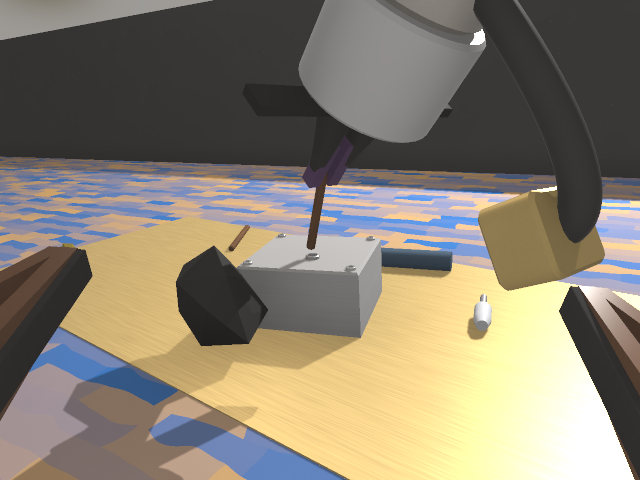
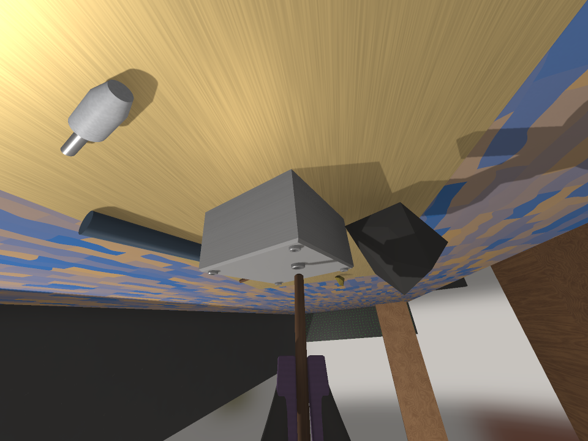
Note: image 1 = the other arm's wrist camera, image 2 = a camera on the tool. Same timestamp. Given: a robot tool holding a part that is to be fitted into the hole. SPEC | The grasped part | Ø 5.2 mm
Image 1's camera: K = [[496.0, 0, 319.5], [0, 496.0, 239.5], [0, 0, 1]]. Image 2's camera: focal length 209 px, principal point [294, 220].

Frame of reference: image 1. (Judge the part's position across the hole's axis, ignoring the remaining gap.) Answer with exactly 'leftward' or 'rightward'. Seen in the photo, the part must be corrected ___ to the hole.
rightward

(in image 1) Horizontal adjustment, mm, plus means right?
1 mm

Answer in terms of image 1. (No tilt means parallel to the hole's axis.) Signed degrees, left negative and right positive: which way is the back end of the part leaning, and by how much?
+12°

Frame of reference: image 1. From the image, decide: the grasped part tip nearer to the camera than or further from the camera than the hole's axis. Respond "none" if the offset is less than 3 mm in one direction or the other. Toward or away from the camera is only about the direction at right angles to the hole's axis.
none

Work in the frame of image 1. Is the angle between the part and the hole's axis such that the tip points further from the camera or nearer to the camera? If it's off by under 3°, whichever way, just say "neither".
Further

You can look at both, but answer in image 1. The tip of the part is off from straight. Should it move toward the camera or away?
toward
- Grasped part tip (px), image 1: [310, 248]
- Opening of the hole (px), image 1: [312, 254]
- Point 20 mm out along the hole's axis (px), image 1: [310, 221]
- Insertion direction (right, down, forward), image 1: [0.06, 0.96, 0.29]
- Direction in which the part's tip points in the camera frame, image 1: [-0.16, 0.89, 0.42]
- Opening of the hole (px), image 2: [298, 268]
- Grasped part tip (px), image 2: [298, 275]
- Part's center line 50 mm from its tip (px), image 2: [302, 387]
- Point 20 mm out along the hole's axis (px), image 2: [301, 305]
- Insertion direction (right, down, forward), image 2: [-0.09, -0.89, 0.45]
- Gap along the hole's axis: 4 mm
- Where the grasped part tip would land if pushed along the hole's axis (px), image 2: [298, 268]
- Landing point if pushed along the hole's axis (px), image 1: [310, 254]

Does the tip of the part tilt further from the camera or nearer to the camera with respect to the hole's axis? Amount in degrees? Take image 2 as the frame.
Further, 14°

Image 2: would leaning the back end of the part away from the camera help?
yes

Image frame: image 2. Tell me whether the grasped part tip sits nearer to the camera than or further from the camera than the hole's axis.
Further
